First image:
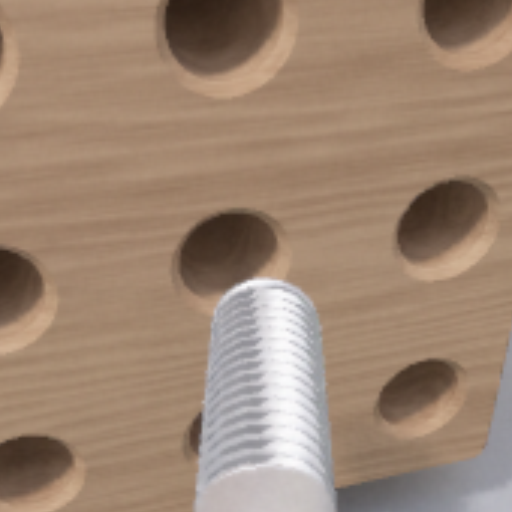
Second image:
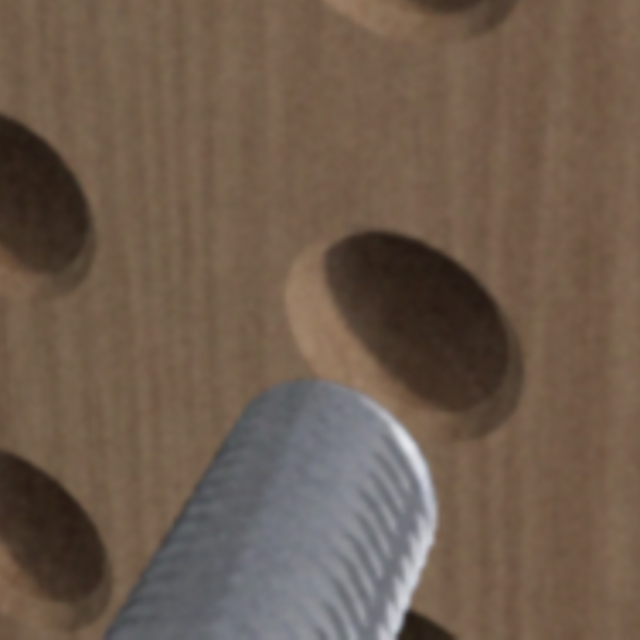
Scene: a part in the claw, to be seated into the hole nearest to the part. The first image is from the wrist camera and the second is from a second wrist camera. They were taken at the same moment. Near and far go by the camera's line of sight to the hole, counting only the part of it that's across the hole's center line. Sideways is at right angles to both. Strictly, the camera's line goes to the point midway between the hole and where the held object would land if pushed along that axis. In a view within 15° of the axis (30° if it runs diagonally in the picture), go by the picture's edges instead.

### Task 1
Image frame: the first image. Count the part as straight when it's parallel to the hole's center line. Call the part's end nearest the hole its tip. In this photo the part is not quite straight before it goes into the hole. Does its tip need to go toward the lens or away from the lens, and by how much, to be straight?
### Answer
Toward the lens, 10.8°

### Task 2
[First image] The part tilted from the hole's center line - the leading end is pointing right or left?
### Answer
Right

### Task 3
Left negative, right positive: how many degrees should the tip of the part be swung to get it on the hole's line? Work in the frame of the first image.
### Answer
-13.8°

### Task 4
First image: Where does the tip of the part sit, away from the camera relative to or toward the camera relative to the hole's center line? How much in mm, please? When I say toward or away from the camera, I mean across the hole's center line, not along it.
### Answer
0.9 mm away
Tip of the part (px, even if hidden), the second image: x=331, y=482
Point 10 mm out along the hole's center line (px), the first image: x=246, y=292
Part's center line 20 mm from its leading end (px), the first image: x=265, y=387
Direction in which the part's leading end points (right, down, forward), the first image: [-0.01, -0.58, 0.81]
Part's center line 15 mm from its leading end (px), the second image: x=288, y=566
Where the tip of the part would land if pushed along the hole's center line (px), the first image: x=236, y=266
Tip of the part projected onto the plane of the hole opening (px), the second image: x=395, y=340
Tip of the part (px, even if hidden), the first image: x=265, y=323
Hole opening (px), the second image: x=401, y=335
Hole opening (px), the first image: x=232, y=264

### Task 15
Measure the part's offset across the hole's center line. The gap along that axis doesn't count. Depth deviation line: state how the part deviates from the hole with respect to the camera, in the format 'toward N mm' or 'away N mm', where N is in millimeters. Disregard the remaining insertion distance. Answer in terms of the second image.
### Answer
away 1.0 mm
